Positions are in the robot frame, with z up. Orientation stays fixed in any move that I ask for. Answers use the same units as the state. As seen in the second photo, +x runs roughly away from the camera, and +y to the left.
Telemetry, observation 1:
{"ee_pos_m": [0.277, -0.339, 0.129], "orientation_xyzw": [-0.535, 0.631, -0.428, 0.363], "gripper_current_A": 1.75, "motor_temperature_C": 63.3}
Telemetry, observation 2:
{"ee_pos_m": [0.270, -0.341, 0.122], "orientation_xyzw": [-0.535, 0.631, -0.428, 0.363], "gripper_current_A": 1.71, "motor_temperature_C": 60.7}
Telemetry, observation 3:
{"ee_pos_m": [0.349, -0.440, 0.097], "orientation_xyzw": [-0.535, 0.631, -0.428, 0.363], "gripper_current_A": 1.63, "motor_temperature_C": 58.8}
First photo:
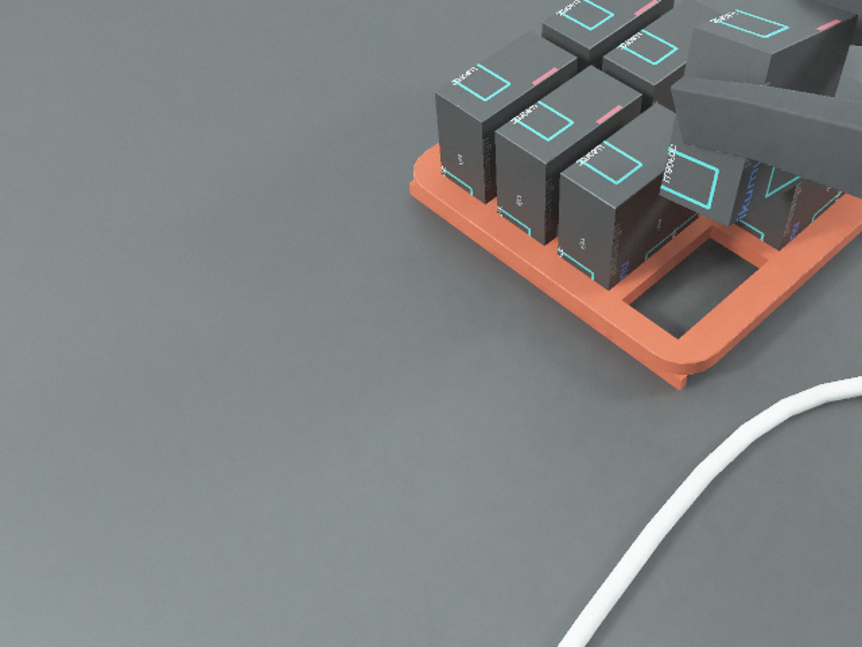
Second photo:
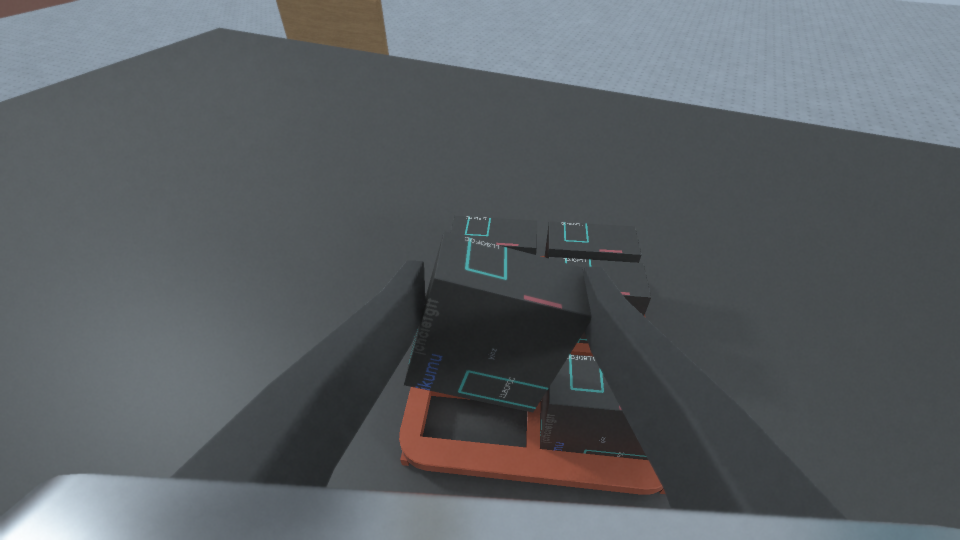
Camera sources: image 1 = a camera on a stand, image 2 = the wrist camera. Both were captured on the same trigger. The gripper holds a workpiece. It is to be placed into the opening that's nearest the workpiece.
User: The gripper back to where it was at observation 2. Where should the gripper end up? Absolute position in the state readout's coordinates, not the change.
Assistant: [0.270, -0.341, 0.122]
